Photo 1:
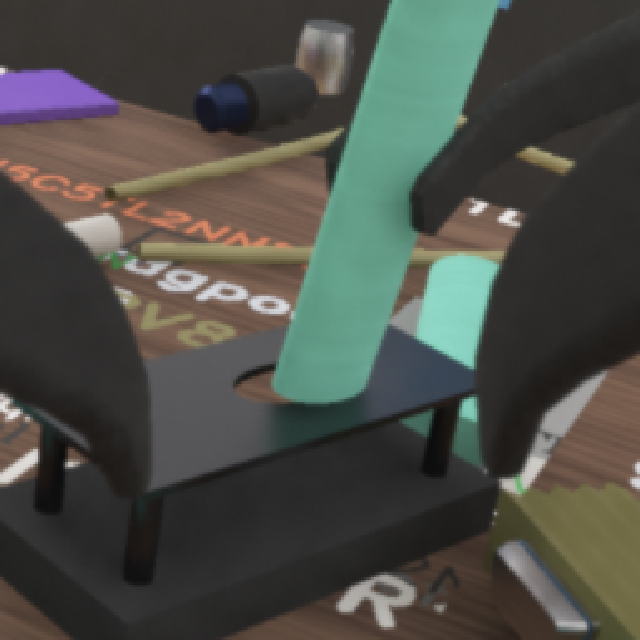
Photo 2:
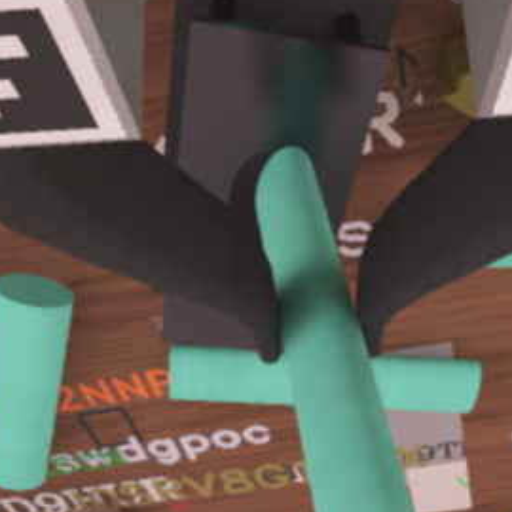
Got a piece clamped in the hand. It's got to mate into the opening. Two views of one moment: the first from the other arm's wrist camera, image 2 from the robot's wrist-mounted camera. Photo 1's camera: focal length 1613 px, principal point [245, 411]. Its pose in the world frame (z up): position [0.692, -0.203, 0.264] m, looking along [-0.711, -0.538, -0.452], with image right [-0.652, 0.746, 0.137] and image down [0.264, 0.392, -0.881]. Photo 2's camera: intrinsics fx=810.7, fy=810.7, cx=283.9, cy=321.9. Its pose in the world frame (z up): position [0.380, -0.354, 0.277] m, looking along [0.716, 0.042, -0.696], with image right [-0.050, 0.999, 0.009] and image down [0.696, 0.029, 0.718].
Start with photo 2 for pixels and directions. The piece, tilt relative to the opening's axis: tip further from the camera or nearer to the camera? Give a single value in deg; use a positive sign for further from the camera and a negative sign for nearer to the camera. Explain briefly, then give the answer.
If it were straight, the piece would be seen about 37° from end-on
It's seen about 36° from end-on
Its rear end leans 37 - 36 = 1° nearer to the camera, so its tip points further from the camera
Final answer: +1

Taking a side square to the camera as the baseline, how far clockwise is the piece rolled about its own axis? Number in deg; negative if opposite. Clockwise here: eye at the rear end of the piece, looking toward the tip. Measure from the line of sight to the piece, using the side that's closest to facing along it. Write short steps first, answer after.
Across its tip, its midline runs from [256, 191] to [312, 193]
Square to the camera, that would run from [257, 199] to [312, 185]
So it's rolled about 19° clockwise
Final answer: +19

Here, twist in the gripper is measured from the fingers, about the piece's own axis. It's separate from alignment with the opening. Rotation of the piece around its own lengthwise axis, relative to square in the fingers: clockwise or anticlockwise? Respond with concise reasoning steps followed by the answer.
Across its tip, its midline runs from [256, 191] to [312, 193]
Square in the fingers, that would run from [256, 196] to [313, 188]
So it's rolled about 12° clockwise
Final answer: clockwise

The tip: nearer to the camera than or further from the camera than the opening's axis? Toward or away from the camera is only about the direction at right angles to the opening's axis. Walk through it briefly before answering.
Photo 2: tip at [285, 192], opening at [261, 199]
Photo 1: tip at [320, 382], opening at [288, 381]
Let g be the gap along the axis, d the offset away from photo 2's camera, and s the offset to the right in photo 2
s ≈ 4.8 mm
In photo 2 it looks -1.5 mm out along the axis: 0.61 g + 0.8 d - 0.02 s = -1.5
In photo 1 it looks 0.7 mm out along the axis: 0.9 g - 0.36 d - 0.24 s = 0.7
Solving: g = 1.0 mm, d = -2.5 mm
Final answer: nearer

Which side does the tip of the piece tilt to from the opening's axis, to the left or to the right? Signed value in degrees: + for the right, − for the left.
-7

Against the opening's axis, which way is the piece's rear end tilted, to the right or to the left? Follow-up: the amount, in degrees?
7° right

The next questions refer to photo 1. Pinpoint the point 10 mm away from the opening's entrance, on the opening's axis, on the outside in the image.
[297, 329]

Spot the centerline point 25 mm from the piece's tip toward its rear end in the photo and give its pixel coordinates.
[361, 256]

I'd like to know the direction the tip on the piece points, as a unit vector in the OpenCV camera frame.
[-0.26, 0.83, 0.49]

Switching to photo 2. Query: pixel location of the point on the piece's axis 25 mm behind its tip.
[304, 271]

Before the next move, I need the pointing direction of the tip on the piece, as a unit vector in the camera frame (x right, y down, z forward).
[-0.14, -0.69, 0.71]

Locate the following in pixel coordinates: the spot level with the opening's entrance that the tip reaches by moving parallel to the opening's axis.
[285, 189]

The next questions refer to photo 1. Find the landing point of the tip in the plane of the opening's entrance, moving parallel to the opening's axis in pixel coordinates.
[319, 387]
